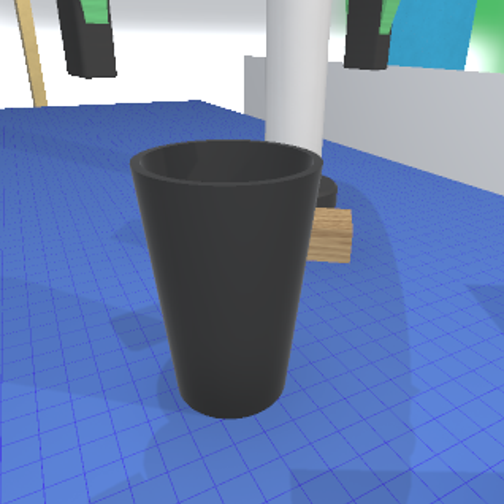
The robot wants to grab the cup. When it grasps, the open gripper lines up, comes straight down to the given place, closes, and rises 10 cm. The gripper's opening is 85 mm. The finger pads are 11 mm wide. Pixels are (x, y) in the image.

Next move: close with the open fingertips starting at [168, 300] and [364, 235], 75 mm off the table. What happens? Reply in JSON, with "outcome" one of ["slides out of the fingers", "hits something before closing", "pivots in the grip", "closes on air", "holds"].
{"outcome": "slides out of the fingers"}
